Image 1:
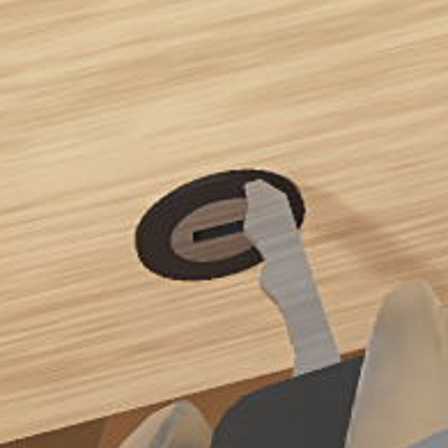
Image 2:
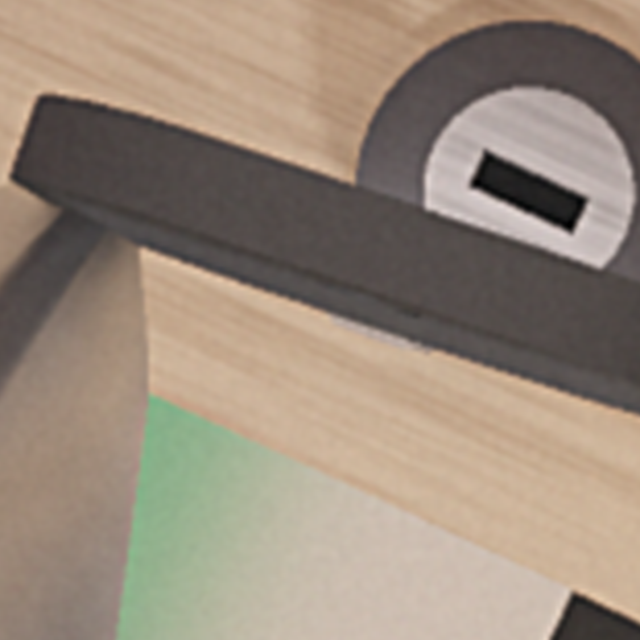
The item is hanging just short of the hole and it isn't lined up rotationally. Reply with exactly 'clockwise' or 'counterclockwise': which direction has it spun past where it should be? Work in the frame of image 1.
counterclockwise
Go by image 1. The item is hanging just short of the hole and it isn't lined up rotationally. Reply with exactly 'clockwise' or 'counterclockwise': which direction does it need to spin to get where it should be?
clockwise
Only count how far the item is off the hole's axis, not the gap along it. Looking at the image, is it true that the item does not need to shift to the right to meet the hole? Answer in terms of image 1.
Yes
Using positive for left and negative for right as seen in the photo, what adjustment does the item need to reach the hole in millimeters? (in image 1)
+5.1 mm
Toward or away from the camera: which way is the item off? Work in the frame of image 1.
Toward the camera
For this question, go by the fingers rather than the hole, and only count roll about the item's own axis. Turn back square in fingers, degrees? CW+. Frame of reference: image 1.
-19°
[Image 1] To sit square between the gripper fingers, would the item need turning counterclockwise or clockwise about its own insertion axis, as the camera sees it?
Counterclockwise
